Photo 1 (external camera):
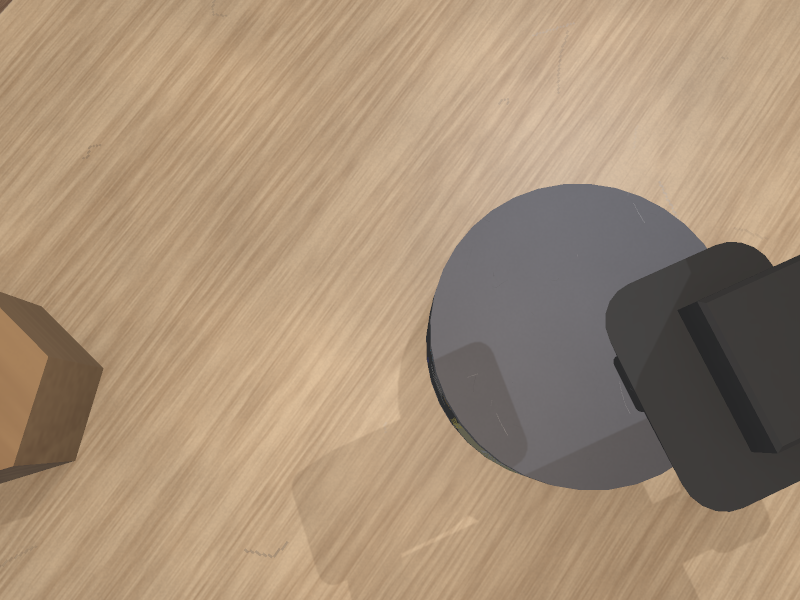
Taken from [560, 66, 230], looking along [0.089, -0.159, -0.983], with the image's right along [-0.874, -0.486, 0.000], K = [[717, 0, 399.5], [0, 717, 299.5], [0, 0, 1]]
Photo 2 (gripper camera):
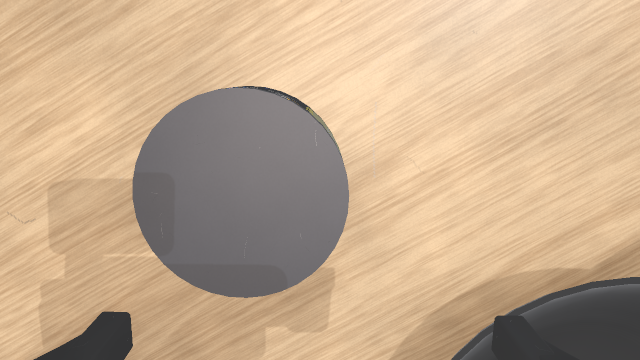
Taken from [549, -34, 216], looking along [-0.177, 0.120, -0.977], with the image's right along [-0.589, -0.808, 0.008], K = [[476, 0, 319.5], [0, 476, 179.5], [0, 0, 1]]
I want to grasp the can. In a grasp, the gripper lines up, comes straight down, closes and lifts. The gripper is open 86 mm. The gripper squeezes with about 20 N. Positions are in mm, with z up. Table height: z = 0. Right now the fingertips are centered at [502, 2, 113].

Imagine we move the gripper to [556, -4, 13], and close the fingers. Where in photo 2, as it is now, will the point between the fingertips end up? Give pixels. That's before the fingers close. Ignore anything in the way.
[249, 105]

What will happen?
It slips out as the fingers close.
